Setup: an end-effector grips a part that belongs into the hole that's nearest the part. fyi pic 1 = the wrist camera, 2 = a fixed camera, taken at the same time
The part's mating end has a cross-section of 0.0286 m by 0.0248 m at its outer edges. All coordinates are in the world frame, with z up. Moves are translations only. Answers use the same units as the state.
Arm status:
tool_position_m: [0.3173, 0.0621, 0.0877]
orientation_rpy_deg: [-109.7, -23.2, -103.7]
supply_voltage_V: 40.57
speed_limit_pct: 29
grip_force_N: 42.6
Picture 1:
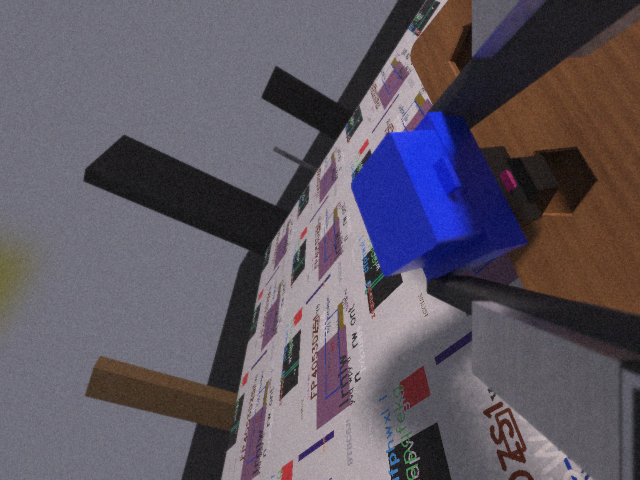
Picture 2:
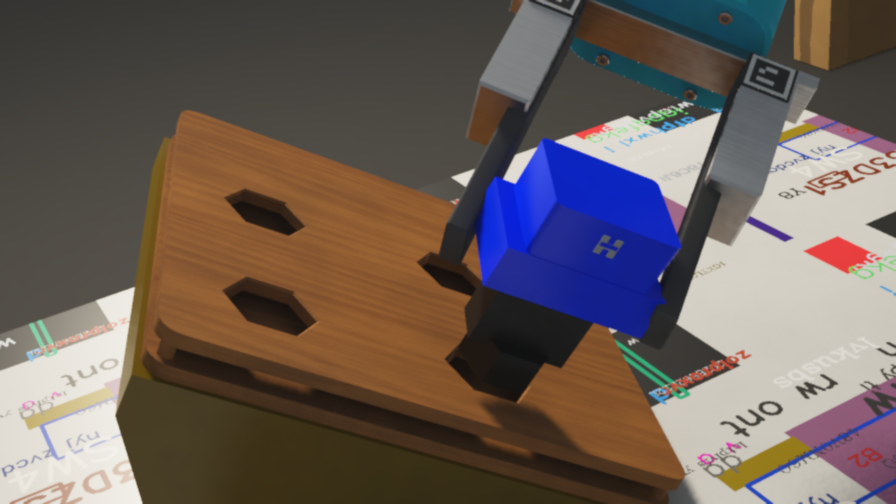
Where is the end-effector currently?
[0.3173, 0.0621, 0.0877]
